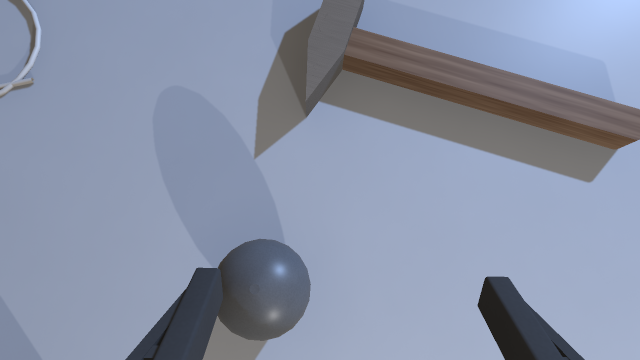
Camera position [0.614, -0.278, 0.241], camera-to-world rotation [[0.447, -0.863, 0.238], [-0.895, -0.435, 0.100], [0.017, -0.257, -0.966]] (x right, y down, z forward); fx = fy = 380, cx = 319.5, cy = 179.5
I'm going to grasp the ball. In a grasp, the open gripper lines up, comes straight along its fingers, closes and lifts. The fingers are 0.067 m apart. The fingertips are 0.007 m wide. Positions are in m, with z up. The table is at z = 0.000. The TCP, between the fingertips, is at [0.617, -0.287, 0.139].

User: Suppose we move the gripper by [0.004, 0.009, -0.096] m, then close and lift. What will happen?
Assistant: A finger hits the ball on the way in.

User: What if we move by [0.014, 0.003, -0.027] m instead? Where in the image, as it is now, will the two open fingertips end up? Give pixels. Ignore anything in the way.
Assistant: [254, 239] and [453, 245]

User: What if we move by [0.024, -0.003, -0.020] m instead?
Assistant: [283, 218] and [490, 225]

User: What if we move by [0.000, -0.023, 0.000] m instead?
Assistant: [301, 325] and [564, 333]

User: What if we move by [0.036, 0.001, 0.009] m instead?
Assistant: [280, 151] and [539, 160]
